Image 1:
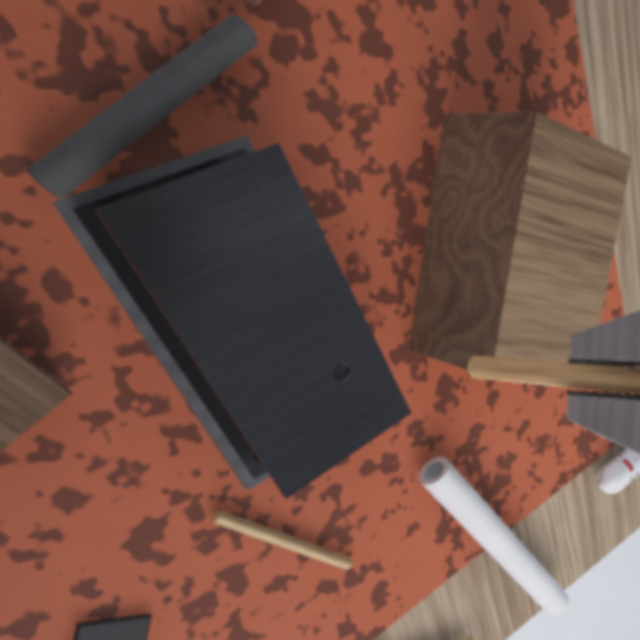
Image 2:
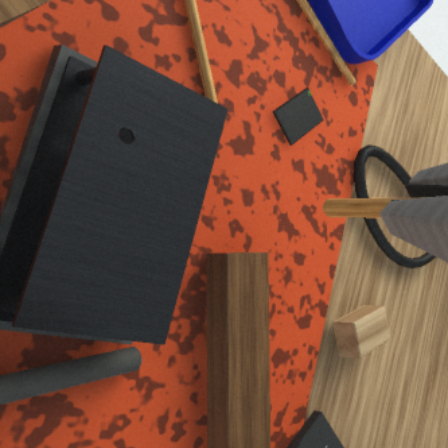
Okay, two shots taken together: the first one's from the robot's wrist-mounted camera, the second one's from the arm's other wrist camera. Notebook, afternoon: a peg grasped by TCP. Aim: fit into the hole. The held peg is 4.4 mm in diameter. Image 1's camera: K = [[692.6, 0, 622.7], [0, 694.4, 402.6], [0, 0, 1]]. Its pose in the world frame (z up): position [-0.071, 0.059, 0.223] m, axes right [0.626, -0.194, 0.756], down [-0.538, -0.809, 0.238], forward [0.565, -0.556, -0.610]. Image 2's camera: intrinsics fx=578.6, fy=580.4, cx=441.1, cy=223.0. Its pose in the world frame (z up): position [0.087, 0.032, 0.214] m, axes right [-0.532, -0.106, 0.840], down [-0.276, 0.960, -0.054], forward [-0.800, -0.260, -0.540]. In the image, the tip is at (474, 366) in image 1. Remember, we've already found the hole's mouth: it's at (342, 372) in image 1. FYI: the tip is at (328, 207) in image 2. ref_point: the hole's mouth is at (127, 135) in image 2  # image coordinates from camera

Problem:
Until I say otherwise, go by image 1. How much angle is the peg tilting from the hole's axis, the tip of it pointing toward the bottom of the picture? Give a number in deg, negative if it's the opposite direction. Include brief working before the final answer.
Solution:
Tip at (474, 366)
30 mm back along its center line: (592, 377)
If it were straight, that would be at (581, 392)
The difference has a component of 18.4 px toward the top of the picture
At about 5.94 px/mm, that's 18.4 / 5.94 = 3.1 mm
Its tail end leans asin(3.1 / 30) = 6° that way, so its tip points toward the bottom of the picture
Answer: +6
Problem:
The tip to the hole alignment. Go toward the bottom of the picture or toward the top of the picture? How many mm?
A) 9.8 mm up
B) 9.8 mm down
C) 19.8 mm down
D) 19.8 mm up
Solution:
B
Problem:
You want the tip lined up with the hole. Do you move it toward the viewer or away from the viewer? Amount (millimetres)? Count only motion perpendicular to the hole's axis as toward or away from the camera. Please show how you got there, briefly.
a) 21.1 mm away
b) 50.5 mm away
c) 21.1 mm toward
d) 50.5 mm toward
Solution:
Image 1: tip at (474, 366), hole at (342, 372)
Image 2: tip at (328, 207), hole at (127, 135)
Let g be the gap along the axis, d the offset away from image 1's camera, and s the offset downward in image 1
s ≈ -9.8 mm
In image 1 it looks 22.3 mm out along the axis: 0.46 g + 0.88 d + 0.04 s = 22.3
In image 2 it looks 38.3 mm out along the axis: 0.47 g - 0.21 d + 0.85 s = 38.3
Solving: g = 89.8 mm, d = -21.1 mm
Answer: a
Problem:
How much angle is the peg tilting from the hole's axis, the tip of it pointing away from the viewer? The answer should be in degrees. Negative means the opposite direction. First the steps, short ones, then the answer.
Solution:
Tip at (474, 366)
30 mm back along its center line: (592, 377)
If it were straight, that would be at (581, 392)
The difference has a component of 6.4 px away from the viewer
At about 4.12 px/mm, that's 6.4 / 4.12 = 1.6 mm
Its tail end leans asin(1.6 / 30) = 3° that way, so its tip points toward the viewer
Answer: -3
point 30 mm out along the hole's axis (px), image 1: (394, 388)
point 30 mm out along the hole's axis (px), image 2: (181, 128)
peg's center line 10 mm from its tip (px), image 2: (356, 207)
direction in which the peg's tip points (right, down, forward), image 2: [-0.76, -0.02, 0.65]
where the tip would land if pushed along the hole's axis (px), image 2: (131, 207)
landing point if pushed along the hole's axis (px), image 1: (282, 320)
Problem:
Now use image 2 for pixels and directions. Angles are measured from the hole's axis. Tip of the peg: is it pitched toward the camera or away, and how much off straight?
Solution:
Away, 7°
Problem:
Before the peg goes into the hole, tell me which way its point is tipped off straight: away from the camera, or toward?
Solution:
Away
